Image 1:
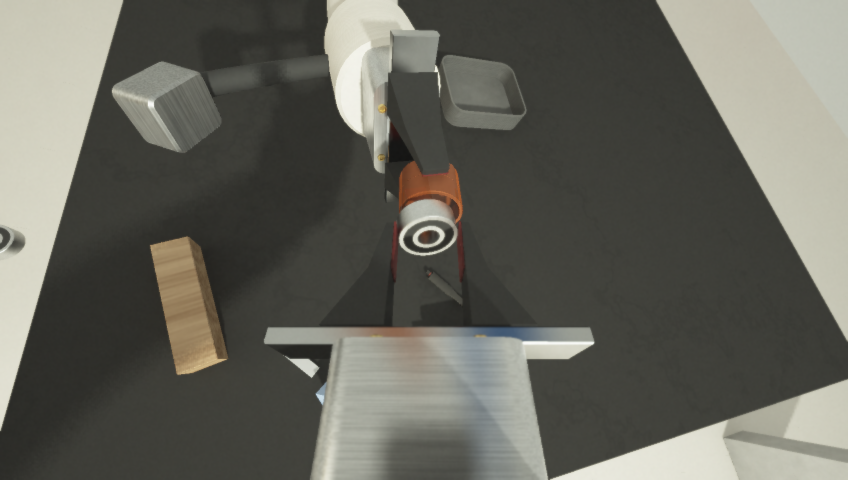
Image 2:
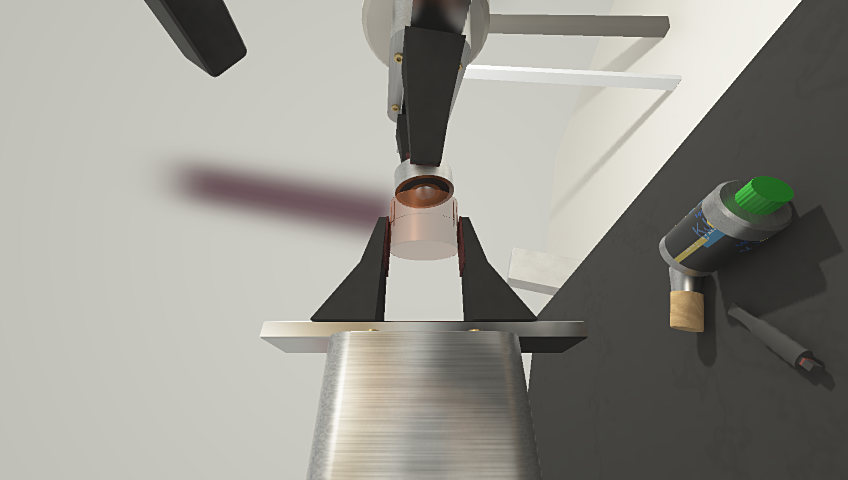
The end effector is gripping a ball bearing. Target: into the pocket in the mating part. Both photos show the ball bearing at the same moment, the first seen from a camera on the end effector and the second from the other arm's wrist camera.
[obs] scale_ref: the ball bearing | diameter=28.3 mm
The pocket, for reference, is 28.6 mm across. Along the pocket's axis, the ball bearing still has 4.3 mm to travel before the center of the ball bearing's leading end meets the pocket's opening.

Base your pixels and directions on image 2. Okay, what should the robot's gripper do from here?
Tilt the ball bearing's rear end 4 degrees to the right and 6 degrees toward the viewer, pivoting on its leading end. Shift the ball bearing 2.9 mm away from the viewer. Then push it straight in.
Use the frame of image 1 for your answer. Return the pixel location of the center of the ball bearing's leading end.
(425, 220)
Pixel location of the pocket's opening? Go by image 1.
(430, 213)
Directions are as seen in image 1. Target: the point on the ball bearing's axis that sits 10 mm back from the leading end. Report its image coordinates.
(428, 236)
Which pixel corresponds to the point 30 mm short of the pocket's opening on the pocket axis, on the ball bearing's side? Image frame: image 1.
(434, 266)
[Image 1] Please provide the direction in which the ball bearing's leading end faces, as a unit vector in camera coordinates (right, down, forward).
[-0.15, -0.77, 0.62]
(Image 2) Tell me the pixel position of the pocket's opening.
(423, 204)
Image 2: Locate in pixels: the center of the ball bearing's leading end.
(424, 193)
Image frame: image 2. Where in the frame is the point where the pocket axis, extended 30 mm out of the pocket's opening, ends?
(424, 150)
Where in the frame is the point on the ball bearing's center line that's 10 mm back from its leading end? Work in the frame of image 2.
(423, 176)
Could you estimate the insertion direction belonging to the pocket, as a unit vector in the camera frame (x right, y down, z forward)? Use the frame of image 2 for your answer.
[0.00, 0.95, -0.32]
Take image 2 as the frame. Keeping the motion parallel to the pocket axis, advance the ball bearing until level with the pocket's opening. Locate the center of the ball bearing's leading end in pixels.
(424, 201)
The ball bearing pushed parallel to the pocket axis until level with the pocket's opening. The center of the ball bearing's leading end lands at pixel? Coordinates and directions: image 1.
(424, 214)
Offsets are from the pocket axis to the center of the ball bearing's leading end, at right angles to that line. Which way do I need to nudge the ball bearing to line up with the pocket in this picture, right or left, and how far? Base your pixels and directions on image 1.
Right, 3.0 mm
